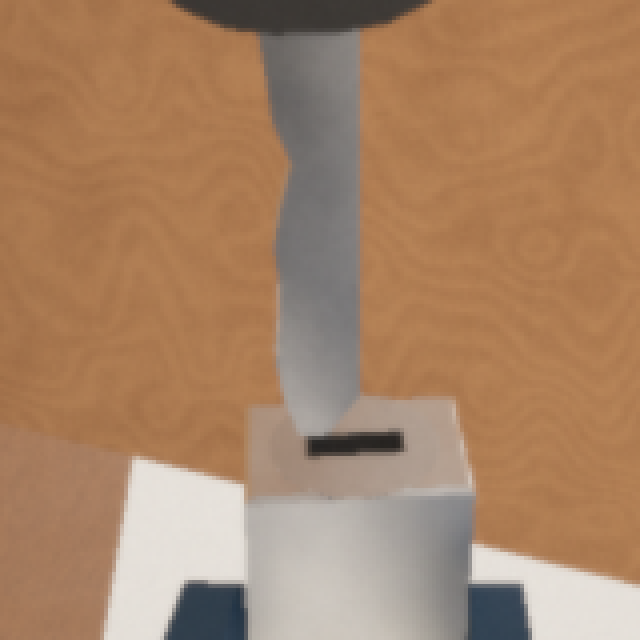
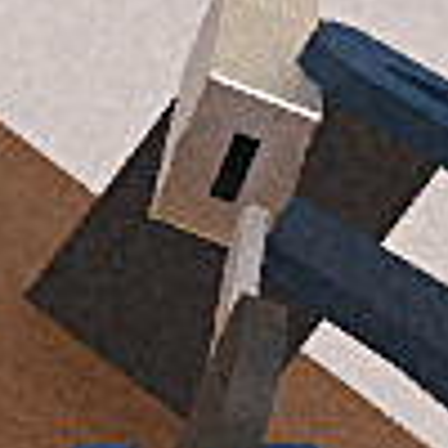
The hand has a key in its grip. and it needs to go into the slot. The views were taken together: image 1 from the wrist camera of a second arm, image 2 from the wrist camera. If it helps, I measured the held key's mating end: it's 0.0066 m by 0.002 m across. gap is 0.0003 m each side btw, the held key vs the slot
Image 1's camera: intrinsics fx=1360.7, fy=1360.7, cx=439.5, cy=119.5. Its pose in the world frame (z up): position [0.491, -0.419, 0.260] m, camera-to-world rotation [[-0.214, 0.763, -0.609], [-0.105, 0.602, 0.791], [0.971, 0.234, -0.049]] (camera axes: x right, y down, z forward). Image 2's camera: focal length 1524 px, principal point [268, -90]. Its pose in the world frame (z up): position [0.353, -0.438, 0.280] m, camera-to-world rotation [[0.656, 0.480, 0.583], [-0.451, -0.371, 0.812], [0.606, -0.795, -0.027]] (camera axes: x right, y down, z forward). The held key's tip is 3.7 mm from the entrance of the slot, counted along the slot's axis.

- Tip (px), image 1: [312, 427]
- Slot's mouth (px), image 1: [355, 444]
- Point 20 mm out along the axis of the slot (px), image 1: [357, 200]
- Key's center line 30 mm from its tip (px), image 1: [305, 17]
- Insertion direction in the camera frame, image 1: [-0.03, 0.92, 0.39]
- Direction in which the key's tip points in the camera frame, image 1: [-0.02, 0.93, 0.36]
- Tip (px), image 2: [248, 223]
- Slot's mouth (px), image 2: [234, 168]
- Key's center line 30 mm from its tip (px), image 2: [220, 387]
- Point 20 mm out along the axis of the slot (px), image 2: [224, 259]
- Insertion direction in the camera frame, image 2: [0.02, -0.22, 0.97]
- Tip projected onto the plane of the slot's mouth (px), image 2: [249, 207]
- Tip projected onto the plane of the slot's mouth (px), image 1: [313, 471]
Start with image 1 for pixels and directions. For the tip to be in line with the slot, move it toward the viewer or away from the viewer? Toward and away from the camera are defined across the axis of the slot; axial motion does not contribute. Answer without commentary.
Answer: Away
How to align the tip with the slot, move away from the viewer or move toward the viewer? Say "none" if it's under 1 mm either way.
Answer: Away
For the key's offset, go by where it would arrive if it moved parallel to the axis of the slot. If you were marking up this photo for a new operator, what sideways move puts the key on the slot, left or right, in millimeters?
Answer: Right, 3.0 mm
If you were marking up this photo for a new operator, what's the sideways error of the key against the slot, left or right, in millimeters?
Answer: Left, 3.0 mm
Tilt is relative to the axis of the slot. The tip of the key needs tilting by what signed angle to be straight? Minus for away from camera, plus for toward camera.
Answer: -2.0°
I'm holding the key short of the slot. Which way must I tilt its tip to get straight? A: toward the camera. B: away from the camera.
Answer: B
